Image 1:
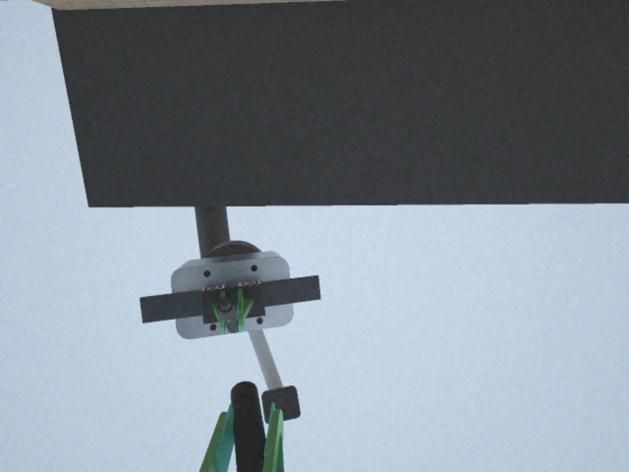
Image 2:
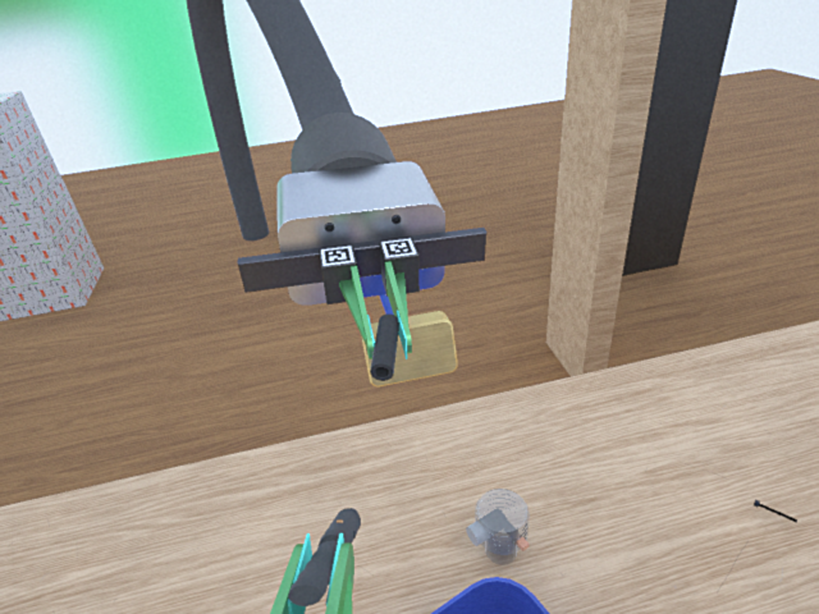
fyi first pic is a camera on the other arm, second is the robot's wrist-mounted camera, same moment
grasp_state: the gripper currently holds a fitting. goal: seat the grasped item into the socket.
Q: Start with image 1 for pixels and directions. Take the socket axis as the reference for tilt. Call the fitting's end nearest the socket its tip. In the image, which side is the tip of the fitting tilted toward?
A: Left

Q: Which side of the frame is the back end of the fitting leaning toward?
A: Right

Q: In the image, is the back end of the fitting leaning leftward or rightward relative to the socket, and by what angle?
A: Rightward, 3°

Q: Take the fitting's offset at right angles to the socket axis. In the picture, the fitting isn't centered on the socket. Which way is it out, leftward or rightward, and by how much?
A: Leftward, 4 mm

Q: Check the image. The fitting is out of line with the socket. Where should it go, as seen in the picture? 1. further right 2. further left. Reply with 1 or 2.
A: 1

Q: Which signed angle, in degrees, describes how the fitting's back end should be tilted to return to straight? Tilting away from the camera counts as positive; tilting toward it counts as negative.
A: -45°

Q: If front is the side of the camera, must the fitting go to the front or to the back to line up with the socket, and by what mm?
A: To the back, 4 mm.

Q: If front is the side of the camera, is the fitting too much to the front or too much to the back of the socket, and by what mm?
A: Too much to the front, 4 mm.
